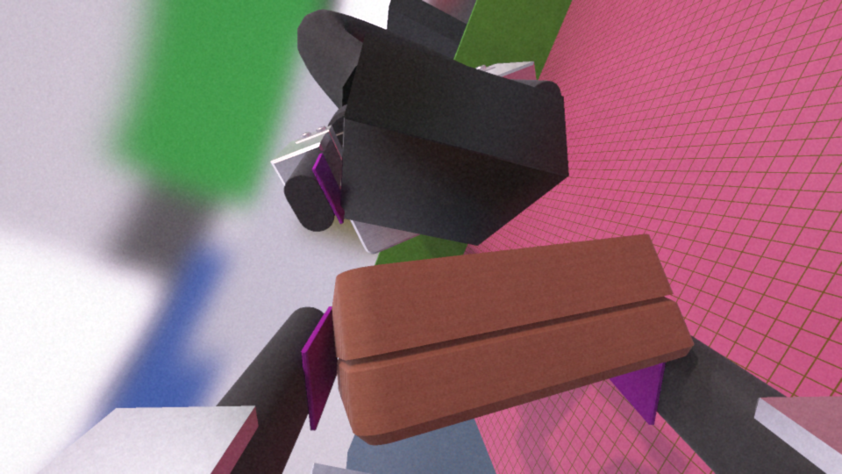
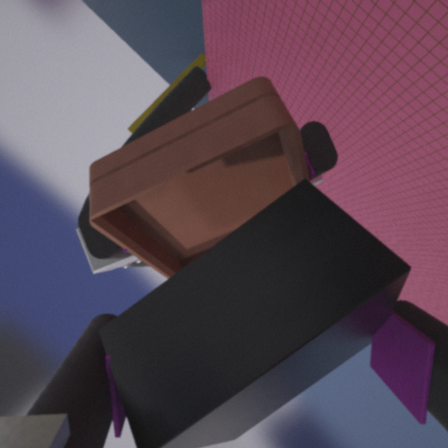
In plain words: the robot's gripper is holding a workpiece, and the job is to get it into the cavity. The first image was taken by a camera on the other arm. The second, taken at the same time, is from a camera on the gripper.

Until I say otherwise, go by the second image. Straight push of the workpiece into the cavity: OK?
No. Tilt the workpiece's rear end 17° to the left and 4° away from the viewer, pivoting on its leading end. Move the workpiece 1.3 mm to the right and 6.8 mm away from the viewer. Then guide it straight in.

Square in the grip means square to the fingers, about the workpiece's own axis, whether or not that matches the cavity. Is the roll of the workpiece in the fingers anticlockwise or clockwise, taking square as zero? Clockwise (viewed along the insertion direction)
anticlockwise
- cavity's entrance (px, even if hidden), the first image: (458, 283)
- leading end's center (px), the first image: (431, 201)
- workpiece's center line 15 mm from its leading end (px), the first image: (435, 161)
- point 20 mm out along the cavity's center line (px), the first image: (443, 215)
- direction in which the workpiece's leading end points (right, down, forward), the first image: [-0.11, 0.92, -0.37]
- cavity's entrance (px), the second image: (221, 228)
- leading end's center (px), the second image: (236, 294)
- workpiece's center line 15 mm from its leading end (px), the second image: (266, 338)
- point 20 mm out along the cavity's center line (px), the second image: (235, 278)
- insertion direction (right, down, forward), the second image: [-0.20, -0.81, 0.55]
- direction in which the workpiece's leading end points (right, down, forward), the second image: [-0.46, -0.66, 0.60]
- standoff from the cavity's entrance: 27.7 mm
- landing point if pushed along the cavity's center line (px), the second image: (214, 218)
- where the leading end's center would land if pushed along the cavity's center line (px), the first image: (449, 288)
